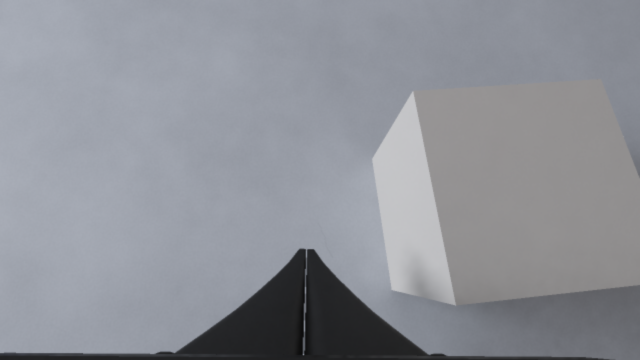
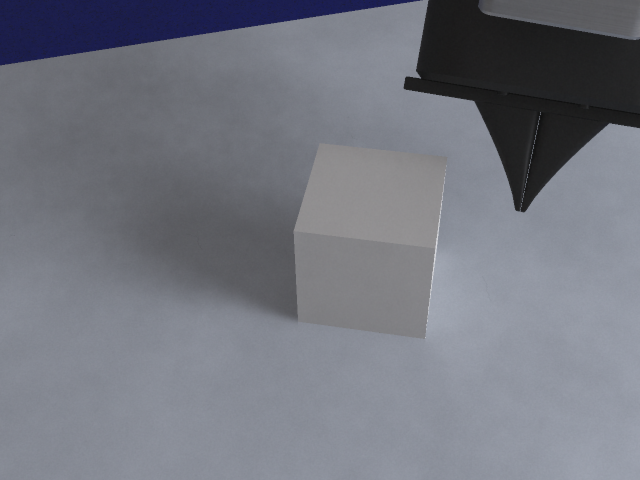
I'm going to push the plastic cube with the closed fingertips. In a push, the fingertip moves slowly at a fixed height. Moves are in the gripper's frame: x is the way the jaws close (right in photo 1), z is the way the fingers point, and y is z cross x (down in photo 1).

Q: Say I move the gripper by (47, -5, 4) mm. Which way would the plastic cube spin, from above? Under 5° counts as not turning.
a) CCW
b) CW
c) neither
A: a

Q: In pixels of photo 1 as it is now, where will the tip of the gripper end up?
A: (459, 246)
